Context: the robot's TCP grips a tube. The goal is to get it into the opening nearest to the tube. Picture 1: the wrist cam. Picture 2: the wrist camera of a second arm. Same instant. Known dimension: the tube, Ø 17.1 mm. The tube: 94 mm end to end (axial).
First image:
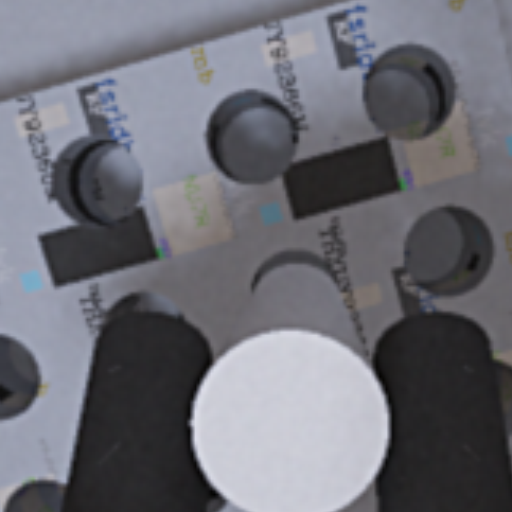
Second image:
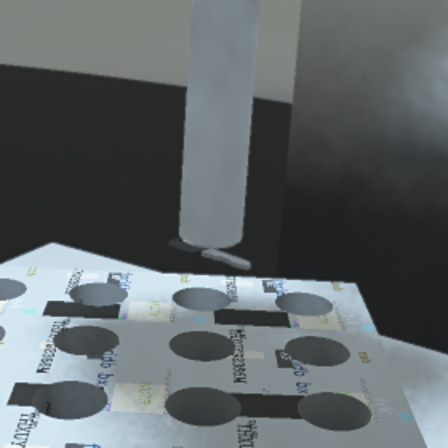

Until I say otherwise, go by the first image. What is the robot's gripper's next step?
It's lined up and straight, so guide it straight in.
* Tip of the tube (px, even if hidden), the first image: (296, 310)
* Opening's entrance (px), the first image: (295, 294)
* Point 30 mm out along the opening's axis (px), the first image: (294, 309)
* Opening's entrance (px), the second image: (202, 345)
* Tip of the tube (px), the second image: (210, 238)
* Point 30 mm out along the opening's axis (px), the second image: (208, 247)
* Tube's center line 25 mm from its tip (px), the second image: (216, 149)
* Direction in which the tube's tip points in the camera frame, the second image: [-0.07, 0.90, 0.43]
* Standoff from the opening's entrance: 32.7 mm
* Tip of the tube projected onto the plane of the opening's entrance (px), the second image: (203, 345)
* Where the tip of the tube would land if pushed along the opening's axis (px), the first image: (297, 293)
